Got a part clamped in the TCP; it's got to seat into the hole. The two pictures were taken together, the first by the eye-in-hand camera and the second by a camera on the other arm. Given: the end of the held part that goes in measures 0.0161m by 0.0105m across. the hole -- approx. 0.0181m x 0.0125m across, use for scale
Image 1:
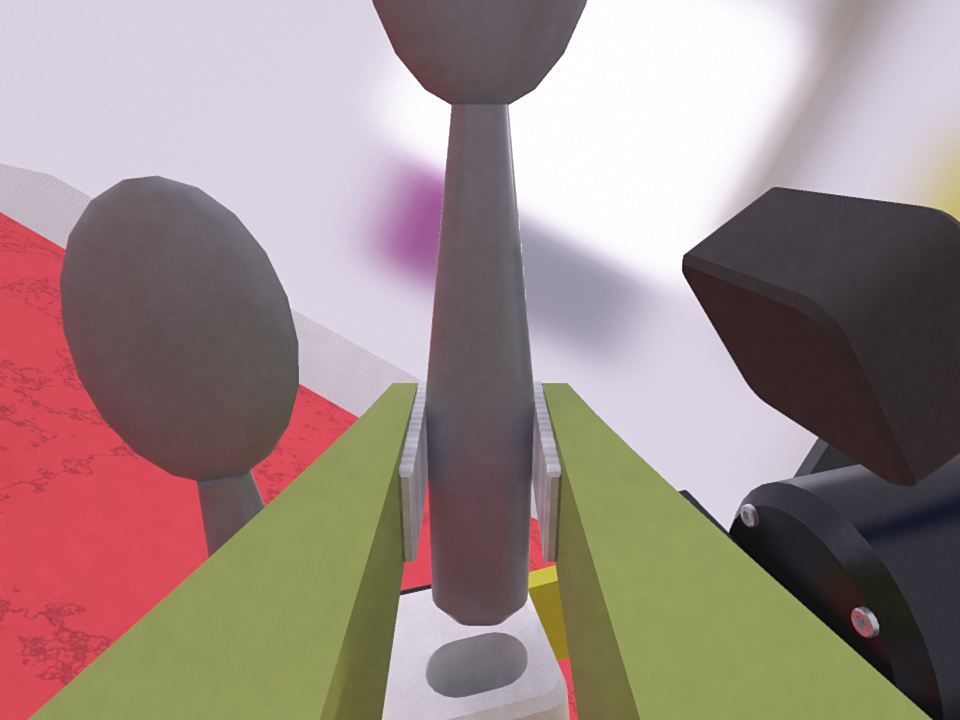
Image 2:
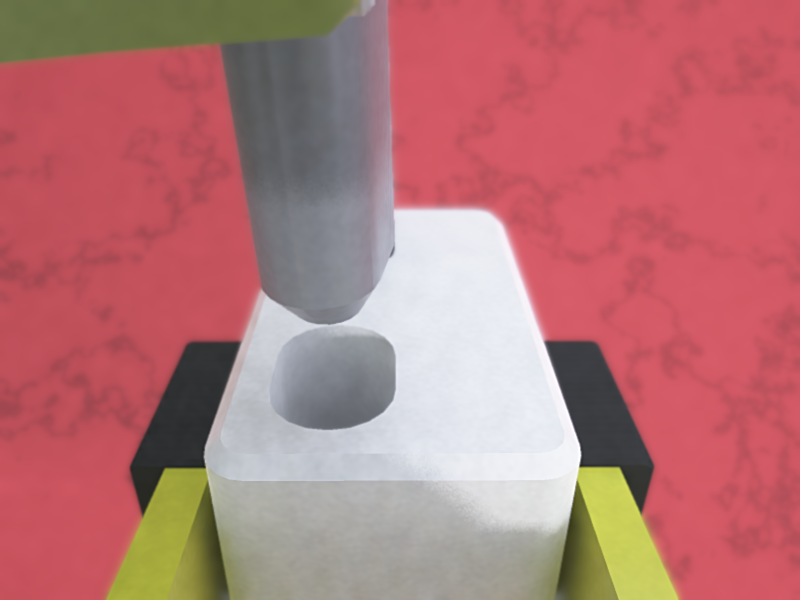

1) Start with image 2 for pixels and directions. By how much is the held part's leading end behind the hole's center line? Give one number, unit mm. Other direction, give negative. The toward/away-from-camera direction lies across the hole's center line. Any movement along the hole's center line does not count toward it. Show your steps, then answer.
Image 2: leading end at [333, 293], hole at [334, 371]
Image 1: leading end at [480, 612], hole at [476, 663]
Let g be the gap along the axis, d the offset away from image 2's camera, and s the offset to the right in image 2
s ≈ 0.3 mm
In image 2 it looks 7.2 mm out along the axis: 0.81 g + 0.58 d = 7.2
In image 1 it looks 1.7 mm across the axis (right is positive): -0.98 d - 0.2 s = 1.7
Solving: g = 10.2 mm, d = -1.8 mm
=> -1.8
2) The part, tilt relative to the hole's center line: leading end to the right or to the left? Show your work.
Leading end at [333, 293]
20 mm back along its center line: [312, 77]
If it were straight, that would be at [322, 70]
The difference has a component of 10.3 px to the left
At about 13.06 px/mm, that's 10.3 / 13.06 = 0.8 mm
Its tail end leans asin(0.8 / 20) = 2° that way, so its leading end points to the right
=> right
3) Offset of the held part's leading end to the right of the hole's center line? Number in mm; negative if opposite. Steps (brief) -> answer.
Leading end at [333, 293], hole at [334, 371]
Gap along the axis ≈ 10.2 mm
Pushed straight in, it lands at [338, 382]
Its miss has a component of 3.0 px to the right
Scale that way ≈ 9.9 px/mm
Offset = 3.0 / 9.9 = 0.3 mm
=> 0.3
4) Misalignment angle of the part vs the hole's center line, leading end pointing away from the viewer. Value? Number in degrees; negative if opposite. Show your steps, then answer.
Leading end at [333, 293]
20 mm back along its center line: [312, 77]
If it were straight, that would be at [322, 70]
The difference has a component of 5.2 px toward the viewer
At about 2.7 px/mm, that's 5.2 / 2.7 = 1.9 mm
Its tail end leans asin(1.9 / 20) = 5° that way, so its leading end points away from the viewer
=> 5
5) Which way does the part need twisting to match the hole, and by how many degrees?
Counterclockwise, 12°
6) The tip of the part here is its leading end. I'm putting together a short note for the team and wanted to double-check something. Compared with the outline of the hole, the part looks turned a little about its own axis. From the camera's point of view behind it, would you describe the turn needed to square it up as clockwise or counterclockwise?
Counterclockwise
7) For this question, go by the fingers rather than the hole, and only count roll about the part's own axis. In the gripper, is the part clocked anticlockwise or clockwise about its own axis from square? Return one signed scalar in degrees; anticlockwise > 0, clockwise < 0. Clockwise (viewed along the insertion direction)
0
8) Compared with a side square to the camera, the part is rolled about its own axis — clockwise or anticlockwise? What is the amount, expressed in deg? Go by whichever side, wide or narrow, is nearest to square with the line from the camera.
clockwise, 19°
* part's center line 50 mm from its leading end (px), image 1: [480, 330]
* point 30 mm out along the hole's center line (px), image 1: [456, 516]
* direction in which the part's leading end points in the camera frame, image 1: [0.00, 0.93, 0.36]
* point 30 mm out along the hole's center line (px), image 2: [318, 68]
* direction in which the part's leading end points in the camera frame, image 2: [0.02, 0.81, 0.58]
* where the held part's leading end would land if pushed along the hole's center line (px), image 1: [486, 658]
